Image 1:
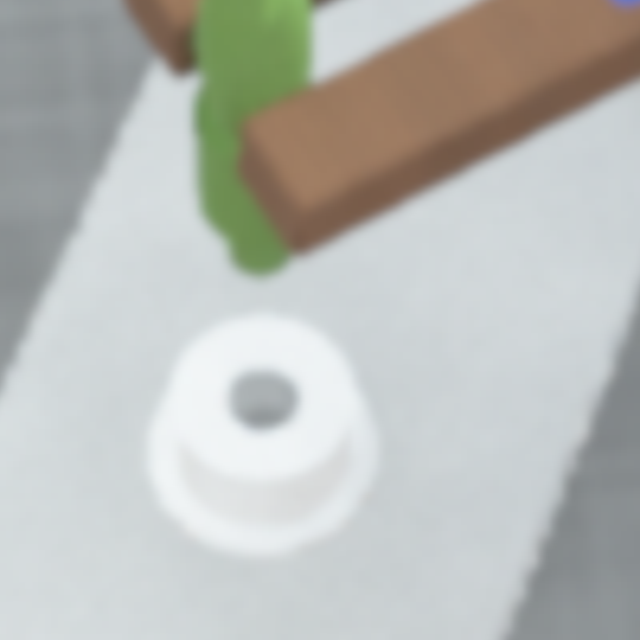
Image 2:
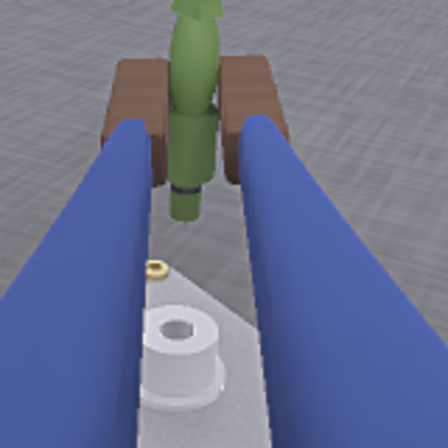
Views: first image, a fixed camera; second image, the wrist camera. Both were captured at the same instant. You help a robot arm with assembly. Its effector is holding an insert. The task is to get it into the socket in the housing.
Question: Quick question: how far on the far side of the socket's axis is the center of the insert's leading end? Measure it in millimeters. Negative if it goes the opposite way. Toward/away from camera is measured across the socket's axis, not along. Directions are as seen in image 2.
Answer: -0.3
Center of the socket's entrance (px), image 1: (262, 397)
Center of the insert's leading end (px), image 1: (260, 248)
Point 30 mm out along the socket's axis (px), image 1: (256, 202)
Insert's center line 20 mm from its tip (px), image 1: (256, 104)
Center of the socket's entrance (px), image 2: (176, 328)
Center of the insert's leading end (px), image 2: (184, 214)
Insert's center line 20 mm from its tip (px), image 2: (191, 106)
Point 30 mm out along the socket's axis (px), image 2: (185, 176)
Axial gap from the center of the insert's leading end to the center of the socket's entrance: 22.9 mm
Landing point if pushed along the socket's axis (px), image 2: (177, 330)
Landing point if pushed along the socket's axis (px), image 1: (264, 394)
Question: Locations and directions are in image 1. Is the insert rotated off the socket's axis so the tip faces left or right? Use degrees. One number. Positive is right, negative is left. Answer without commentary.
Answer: 0.0
